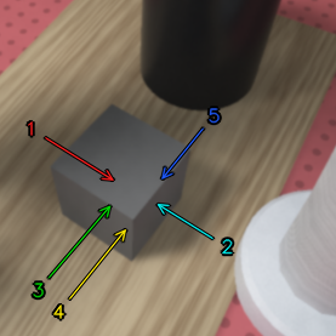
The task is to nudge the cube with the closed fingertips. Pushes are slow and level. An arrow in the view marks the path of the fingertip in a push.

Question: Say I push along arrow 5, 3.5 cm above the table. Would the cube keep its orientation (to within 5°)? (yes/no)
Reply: no

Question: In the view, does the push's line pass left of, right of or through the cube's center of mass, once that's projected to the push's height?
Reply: Right of it

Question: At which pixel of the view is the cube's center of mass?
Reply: [121, 183]

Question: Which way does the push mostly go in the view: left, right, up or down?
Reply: down

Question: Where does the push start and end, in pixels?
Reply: From [203, 128] to [162, 178]
